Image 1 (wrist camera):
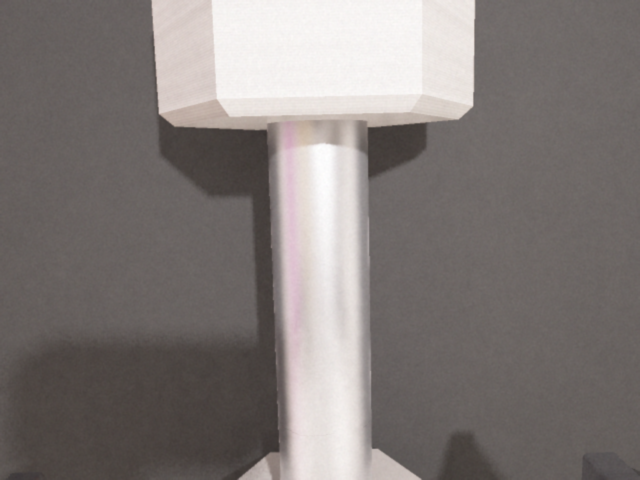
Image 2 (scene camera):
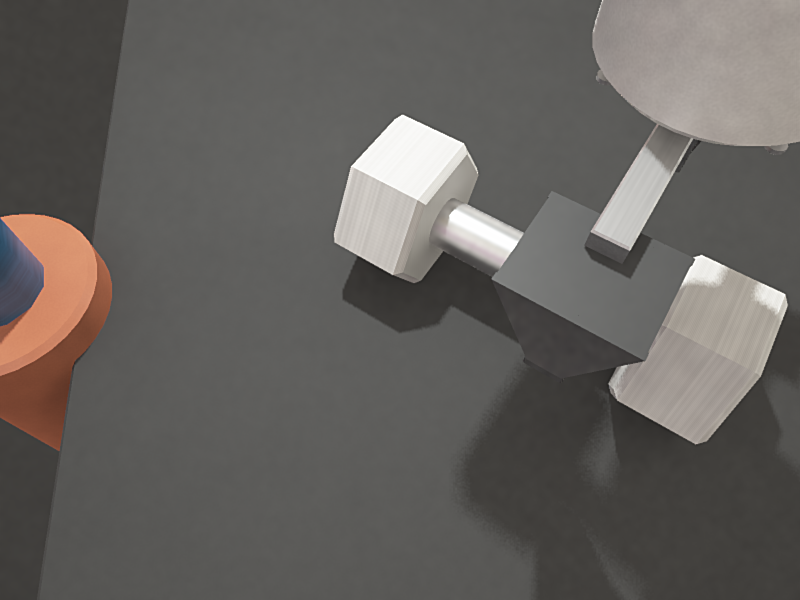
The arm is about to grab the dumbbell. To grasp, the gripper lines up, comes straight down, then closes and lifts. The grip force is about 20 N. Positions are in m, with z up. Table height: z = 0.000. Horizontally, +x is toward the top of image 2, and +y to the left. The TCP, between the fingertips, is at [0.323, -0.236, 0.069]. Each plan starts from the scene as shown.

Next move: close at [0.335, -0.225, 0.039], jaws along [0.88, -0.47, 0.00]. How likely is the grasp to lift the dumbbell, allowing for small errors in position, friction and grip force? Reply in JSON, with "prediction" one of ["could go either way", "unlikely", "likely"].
{"prediction": "unlikely"}

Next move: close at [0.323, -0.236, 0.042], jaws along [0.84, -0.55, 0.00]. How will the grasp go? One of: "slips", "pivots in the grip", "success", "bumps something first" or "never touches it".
slips

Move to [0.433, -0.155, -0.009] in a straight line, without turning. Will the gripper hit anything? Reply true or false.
true

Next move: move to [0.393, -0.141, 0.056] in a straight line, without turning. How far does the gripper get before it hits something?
All the way
